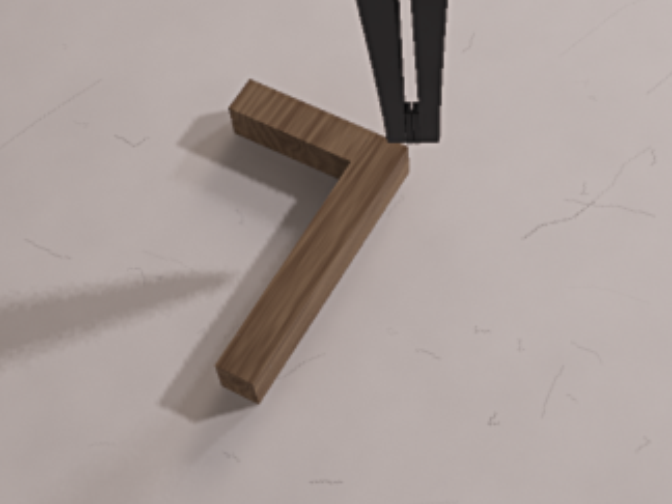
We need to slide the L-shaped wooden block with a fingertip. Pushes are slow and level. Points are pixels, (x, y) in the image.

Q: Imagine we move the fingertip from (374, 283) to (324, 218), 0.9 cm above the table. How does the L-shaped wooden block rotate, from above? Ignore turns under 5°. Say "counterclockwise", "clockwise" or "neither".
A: neither
